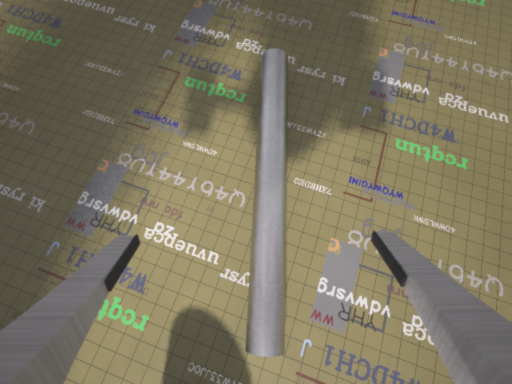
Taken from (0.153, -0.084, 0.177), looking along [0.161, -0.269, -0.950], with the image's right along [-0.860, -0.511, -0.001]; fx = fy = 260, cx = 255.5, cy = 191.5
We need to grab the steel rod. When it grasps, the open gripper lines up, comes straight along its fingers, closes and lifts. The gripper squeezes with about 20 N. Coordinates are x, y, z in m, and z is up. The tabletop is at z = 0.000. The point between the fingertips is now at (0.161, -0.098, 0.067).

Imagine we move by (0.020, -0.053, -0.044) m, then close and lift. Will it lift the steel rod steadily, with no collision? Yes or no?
No

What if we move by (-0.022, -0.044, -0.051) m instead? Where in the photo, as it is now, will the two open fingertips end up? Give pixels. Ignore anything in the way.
(243, 208) and (396, 206)

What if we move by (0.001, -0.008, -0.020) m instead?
(166, 229) and (359, 226)

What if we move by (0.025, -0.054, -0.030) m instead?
(185, 146) and (347, 143)

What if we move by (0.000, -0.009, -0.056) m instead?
(187, 239) and (340, 236)
